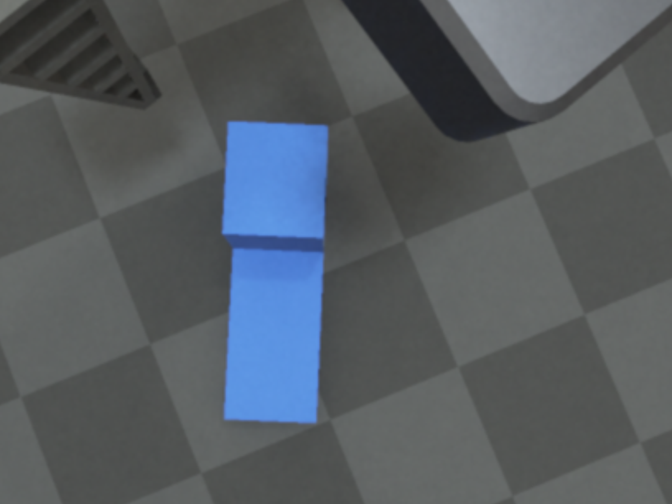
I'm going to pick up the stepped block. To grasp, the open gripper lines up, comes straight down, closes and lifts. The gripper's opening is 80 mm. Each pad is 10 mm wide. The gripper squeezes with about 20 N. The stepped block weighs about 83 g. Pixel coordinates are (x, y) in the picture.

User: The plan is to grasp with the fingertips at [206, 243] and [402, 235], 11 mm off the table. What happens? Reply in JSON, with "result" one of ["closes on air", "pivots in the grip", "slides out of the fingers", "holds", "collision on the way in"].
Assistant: {"result": "holds"}
